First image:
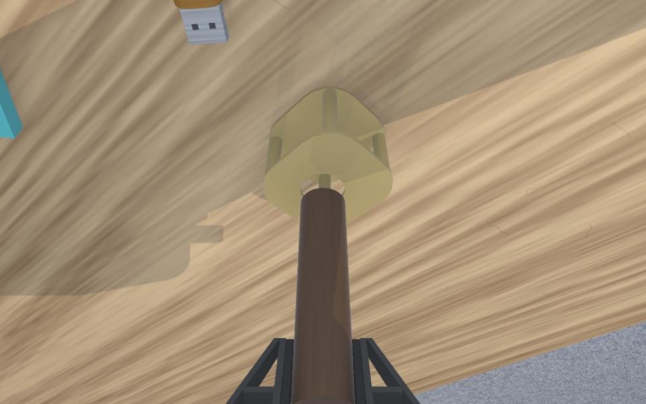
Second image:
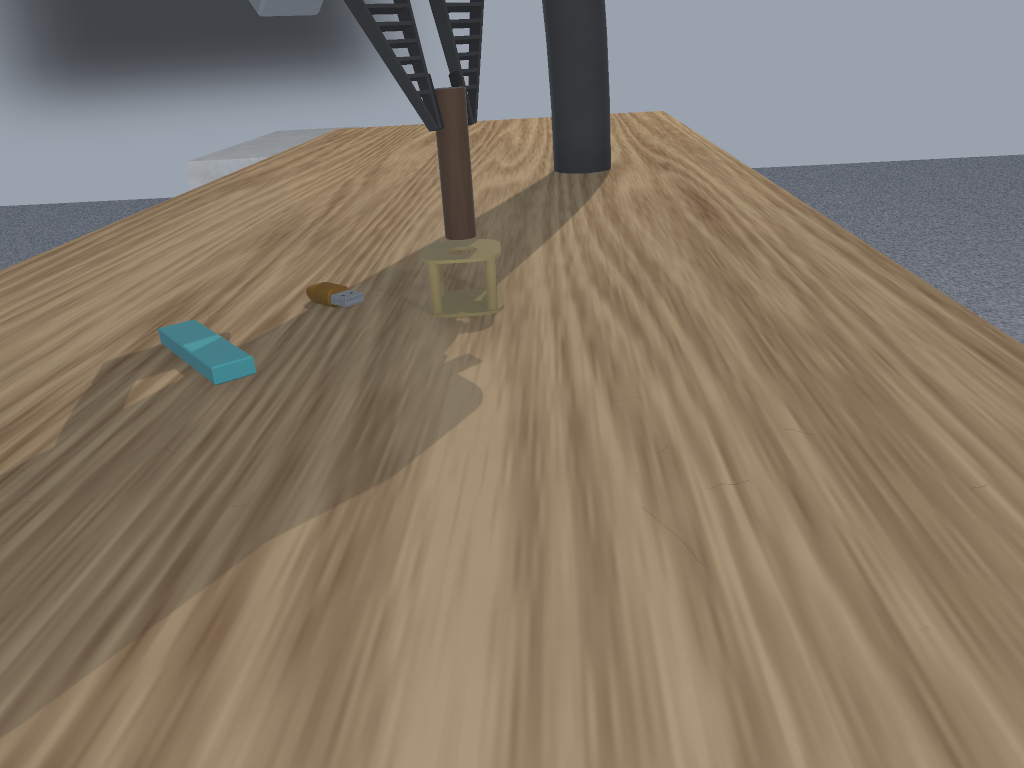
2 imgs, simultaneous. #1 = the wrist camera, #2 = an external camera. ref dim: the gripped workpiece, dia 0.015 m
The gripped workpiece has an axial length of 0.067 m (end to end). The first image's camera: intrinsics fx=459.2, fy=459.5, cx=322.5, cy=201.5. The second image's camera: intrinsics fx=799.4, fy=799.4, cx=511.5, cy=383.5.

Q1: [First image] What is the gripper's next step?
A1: It's lined up and straight, so push it straight in.
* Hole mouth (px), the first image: (322, 190)
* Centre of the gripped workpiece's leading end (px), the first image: (322, 204)
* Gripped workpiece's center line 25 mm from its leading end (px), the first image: (322, 263)
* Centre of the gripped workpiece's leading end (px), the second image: (460, 236)
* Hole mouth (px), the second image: (461, 250)
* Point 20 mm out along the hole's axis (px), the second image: (458, 209)
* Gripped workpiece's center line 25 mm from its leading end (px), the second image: (456, 183)
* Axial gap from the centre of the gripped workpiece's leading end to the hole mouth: 6.8 mm
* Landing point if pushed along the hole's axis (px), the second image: (462, 250)
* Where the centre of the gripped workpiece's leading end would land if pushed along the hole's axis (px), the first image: (322, 190)
